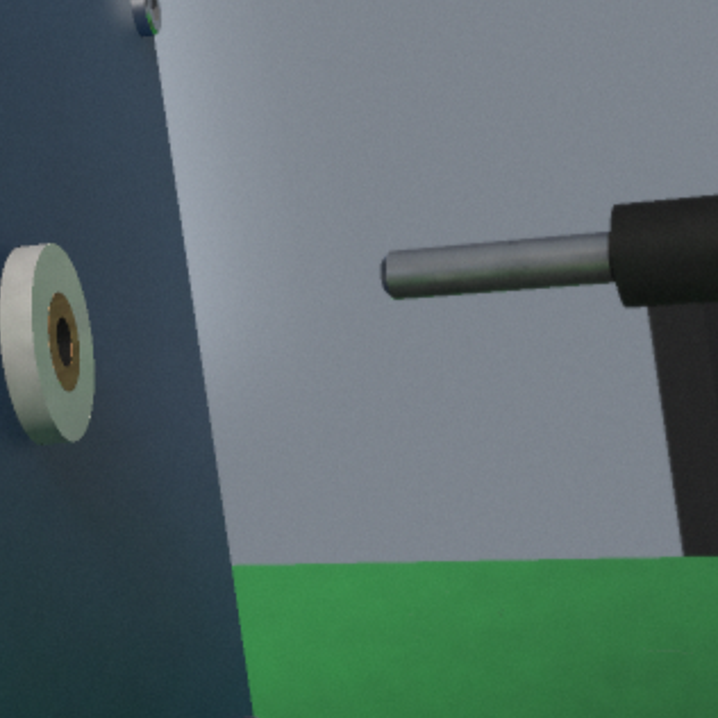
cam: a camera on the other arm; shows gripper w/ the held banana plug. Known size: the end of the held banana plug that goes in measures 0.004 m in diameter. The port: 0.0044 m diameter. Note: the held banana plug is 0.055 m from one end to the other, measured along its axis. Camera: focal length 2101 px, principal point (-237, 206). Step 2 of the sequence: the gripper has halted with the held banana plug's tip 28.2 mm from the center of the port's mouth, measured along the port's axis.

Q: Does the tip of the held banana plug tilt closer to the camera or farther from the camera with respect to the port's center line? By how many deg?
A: farther, 7 deg

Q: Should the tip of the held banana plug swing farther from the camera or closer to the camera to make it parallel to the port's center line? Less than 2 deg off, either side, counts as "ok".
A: closer
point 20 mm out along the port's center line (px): (293, 317)

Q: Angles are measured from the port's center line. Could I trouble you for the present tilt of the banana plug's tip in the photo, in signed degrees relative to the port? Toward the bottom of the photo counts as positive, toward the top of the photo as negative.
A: -2°

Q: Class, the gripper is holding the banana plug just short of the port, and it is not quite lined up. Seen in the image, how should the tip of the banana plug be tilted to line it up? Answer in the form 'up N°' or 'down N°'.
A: down 2°
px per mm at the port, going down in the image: 11.4
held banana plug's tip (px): (385, 276)

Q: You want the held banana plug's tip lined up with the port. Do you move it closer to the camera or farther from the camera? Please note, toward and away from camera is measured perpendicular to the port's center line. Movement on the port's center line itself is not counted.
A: farther

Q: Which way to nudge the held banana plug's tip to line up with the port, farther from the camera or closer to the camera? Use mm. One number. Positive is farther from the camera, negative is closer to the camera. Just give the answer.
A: 2.5
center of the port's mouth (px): (64, 341)
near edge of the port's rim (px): (56, 342)
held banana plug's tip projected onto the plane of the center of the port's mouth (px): (52, 313)
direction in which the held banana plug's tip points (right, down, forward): [-0.85, 0.10, 0.52]
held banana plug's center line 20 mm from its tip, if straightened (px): (651, 245)
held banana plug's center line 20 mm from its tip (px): (648, 253)

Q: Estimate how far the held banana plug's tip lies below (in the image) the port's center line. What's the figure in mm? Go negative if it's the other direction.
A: -2.5

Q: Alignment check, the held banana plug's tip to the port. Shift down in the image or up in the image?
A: down
